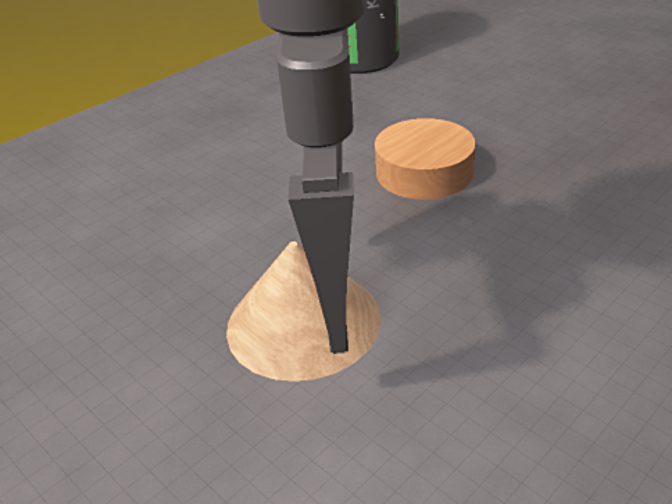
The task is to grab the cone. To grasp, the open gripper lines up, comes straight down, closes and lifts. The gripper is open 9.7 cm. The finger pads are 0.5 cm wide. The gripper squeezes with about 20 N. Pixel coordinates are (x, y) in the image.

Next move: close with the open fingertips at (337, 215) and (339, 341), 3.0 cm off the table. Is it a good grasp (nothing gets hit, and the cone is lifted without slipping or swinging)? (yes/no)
no
